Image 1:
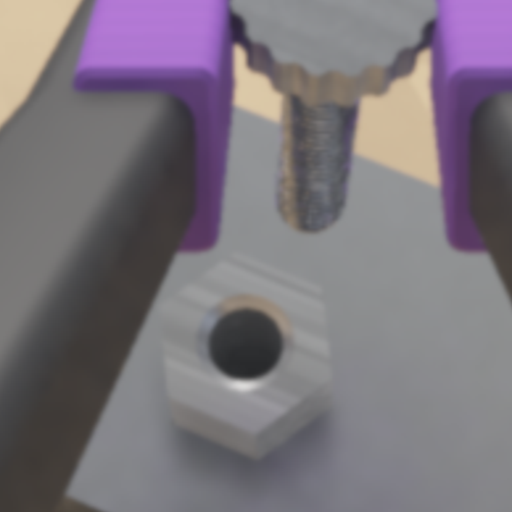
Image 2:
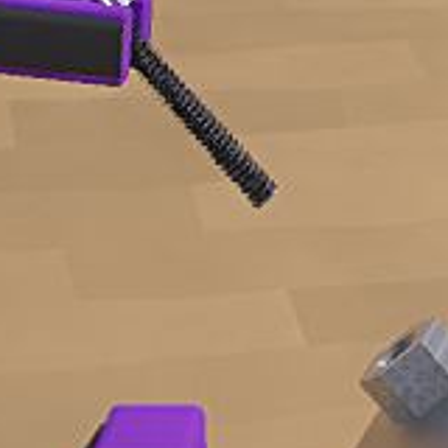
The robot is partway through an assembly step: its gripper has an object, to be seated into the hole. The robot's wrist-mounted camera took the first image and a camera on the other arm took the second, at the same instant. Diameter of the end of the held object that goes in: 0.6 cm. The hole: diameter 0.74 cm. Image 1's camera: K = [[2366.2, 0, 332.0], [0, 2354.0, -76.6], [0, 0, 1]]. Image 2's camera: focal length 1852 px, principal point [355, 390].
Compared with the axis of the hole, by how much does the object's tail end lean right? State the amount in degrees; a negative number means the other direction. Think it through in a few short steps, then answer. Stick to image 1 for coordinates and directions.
Tip at [310, 201]
30 mm back along its center line: [325, 63]
If it were straight, that would be at [306, 62]
The difference has a component of 18.6 px right
At about 13.95 px/mm, that's 18.6 / 13.95 = 1.3 mm
Its tail end leans asin(1.3 / 30) = 2° that way, so its tip points left
=> 2

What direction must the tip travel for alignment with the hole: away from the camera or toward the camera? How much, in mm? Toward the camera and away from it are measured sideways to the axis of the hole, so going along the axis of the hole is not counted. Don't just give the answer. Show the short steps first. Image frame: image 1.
Image 1: tip at [310, 201], hole at [245, 341]
Image 2: tip at [268, 198], hole at [397, 349]
Let g be the gap along the axis, d the offset away from image 1's camera, and s the offset to the right in image 1
s ≈ 6.7 mm
In image 1 it looks 10.7 mm out along the axis: 0.28 g + 0.96 d - 0.05 s = 10.7
In image 2 it looks 33.8 mm out along the axis: 0.98 g - 0.02 d - 0.2 s = 33.8
Solving: g = 35.9 mm, d = 1.0 mm
=> 1.0 mm toward

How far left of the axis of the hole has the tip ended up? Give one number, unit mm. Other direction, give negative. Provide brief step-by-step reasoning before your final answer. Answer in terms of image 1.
Tip at [310, 201], hole at [245, 341]
Gap along the axis ≈ 35.9 mm
Pushed straight in, it lands at [313, 324]
Its miss has a component of 69.0 px right
Scale that way ≈ 10.37 px/mm
Offset = 69.0 / 10.37 = 6.7 mm
=> -6.7

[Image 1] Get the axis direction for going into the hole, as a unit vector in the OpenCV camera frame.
[0.00, 0.44, 0.90]

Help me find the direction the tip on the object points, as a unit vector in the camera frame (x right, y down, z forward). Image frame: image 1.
[-0.04, 0.44, 0.90]

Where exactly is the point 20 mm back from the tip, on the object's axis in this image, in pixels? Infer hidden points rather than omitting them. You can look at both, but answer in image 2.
[189, 109]

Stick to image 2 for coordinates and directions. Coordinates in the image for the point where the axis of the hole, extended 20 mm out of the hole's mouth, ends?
[323, 265]

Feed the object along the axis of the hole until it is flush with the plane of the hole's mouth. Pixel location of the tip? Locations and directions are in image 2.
[403, 354]
